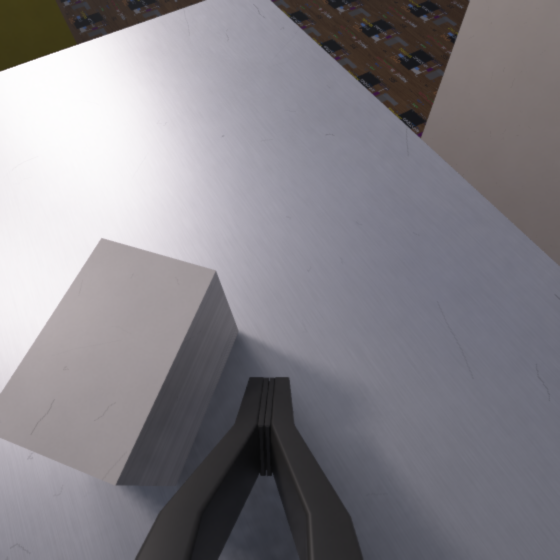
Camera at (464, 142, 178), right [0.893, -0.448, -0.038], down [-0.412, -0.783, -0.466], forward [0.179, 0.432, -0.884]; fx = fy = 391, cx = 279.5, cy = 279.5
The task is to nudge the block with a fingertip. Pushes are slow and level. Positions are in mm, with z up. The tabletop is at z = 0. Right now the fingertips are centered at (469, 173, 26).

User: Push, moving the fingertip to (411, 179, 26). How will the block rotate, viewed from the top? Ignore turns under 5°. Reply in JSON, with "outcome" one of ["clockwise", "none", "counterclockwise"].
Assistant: {"outcome": "clockwise"}
